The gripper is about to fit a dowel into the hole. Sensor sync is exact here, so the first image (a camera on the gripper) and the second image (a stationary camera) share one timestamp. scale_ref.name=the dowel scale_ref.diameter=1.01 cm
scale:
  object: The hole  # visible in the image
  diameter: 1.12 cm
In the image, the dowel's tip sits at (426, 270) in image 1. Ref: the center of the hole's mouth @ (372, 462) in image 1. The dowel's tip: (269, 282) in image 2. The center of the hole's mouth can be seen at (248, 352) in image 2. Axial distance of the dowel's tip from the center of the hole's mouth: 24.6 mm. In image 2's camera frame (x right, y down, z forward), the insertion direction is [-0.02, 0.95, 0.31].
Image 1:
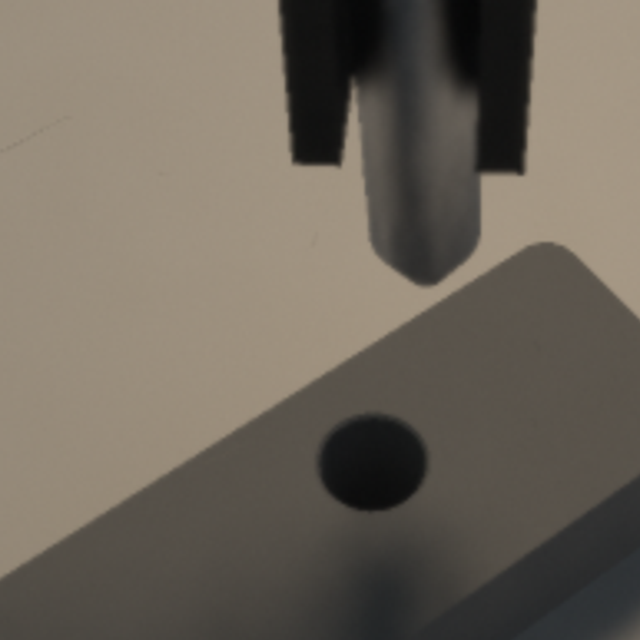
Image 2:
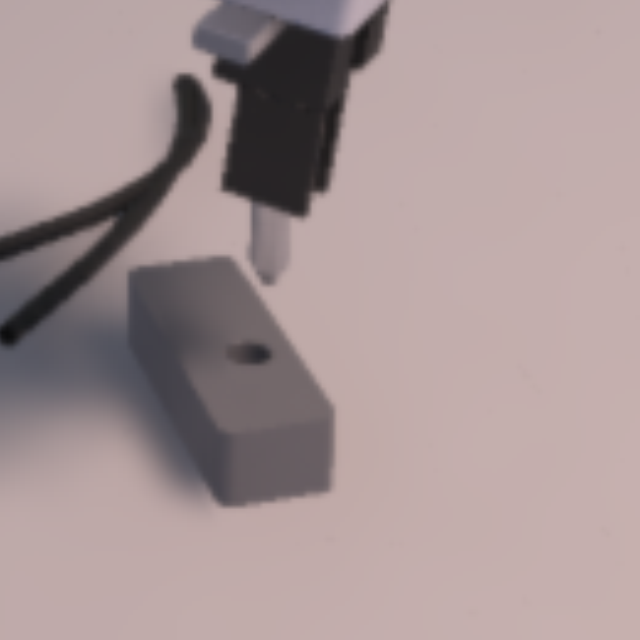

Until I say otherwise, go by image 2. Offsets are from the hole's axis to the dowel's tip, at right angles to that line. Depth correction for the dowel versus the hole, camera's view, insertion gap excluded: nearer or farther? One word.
farther
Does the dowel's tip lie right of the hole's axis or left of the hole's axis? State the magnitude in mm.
4.6 mm right
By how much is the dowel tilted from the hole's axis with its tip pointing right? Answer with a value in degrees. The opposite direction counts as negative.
0
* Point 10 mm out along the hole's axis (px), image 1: (368, 412)
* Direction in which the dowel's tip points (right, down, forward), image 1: [0.03, 0.49, 0.87]
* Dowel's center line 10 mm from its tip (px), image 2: (270, 245)
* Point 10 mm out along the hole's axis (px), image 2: (249, 318)
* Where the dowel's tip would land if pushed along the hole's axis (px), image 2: (266, 369)
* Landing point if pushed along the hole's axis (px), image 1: (427, 407)
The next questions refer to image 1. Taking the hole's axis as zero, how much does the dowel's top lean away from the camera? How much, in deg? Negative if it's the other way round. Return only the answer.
0
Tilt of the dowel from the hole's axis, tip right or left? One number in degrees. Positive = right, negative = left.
+1
